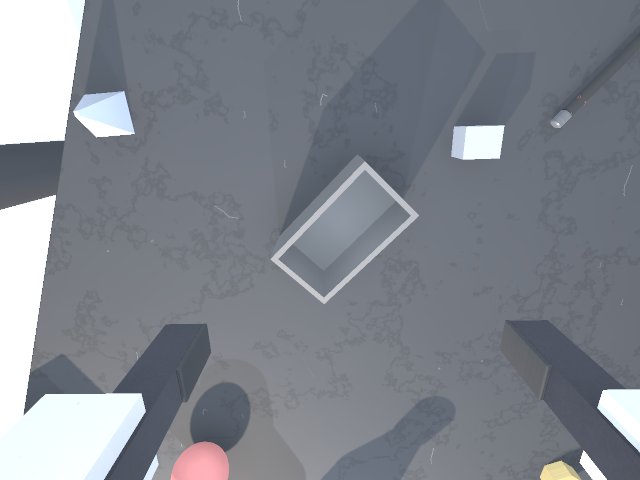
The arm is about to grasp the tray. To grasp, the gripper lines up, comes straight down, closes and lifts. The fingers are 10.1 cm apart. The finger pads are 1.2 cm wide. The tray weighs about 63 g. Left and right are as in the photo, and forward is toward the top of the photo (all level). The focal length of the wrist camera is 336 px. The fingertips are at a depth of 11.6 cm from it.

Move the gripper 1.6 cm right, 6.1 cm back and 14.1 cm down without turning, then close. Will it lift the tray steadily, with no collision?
No.
